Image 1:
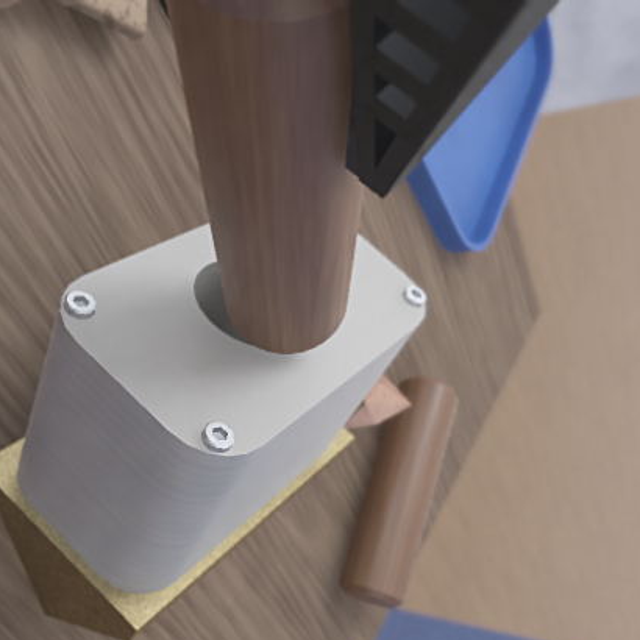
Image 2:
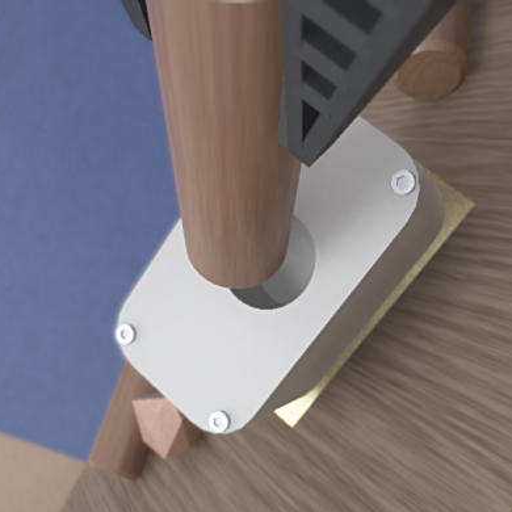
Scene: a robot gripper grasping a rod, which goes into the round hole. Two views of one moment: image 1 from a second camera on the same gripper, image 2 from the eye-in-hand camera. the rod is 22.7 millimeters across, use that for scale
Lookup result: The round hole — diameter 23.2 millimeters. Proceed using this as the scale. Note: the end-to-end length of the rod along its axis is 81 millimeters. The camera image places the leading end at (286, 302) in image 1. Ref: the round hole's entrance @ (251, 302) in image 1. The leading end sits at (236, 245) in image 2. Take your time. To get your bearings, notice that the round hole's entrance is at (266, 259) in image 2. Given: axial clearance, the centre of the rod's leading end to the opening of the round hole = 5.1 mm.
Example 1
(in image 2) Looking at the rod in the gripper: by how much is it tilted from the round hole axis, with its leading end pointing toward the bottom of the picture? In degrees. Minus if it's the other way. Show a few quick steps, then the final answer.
Leading end at (236, 245)
50 mm back along its center line: (237, 95)
If it were straight, that would be at (109, 225)
The difference has a component of 147.7 px toward the top of the picture
At about 6.74 px/mm, that's 147.7 / 6.74 = 21.9 mm
Its back end leans asin(21.9 / 50) = 26° that way, so its leading end points toward the bottom of the picture
Answer: 26

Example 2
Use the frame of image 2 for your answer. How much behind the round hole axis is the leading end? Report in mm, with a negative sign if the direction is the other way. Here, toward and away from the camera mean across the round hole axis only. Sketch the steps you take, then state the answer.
Image 2: leading end at (236, 245), round hole at (266, 259)
Image 1: leading end at (286, 302), round hole at (251, 302)
Let g be the gap along the axis, d the offset away from image 2's camera, and s the offset downward in image 2
s ≈ -2.0 mm
In image 2 it looks 7.0 mm out along the axis: 0.35 g + 0.93 d + 0.02 s = 7.0
In image 1 it looks 3.1 mm out along the axis: 0.78 g + 0.07 d + 0.62 s = 3.1
Solving: g = 5.1 mm, d = 5.7 mm
Answer: 5.7

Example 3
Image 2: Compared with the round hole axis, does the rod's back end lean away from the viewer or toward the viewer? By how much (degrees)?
Toward, 20°
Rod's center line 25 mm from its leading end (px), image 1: (284, 231)
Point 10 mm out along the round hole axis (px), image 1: (270, 264)
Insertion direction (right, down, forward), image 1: [-0.39, 0.59, 0.70]
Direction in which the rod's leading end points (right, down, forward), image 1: [0.00, 0.30, 0.95]
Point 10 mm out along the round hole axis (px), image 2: (250, 257)
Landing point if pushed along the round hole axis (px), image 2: (245, 247)
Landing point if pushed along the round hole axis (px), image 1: (276, 320)

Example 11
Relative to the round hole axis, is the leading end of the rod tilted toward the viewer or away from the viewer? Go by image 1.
Away

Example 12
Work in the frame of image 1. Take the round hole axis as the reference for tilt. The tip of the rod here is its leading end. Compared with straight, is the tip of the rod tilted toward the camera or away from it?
The tip is tilted 29° away from the camera.
